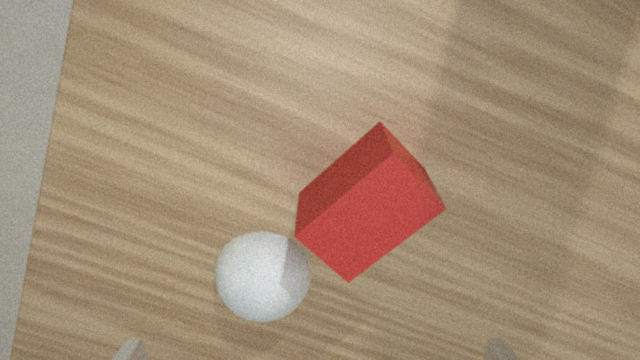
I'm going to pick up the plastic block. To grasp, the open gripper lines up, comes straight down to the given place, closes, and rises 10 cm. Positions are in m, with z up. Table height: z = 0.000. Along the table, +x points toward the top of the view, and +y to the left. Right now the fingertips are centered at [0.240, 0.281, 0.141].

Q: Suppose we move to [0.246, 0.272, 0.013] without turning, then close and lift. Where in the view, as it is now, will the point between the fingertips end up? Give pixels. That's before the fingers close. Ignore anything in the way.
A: [333, 171]

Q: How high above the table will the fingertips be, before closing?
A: 0.013 m

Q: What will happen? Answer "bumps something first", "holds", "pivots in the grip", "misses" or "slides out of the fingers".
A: bumps something first
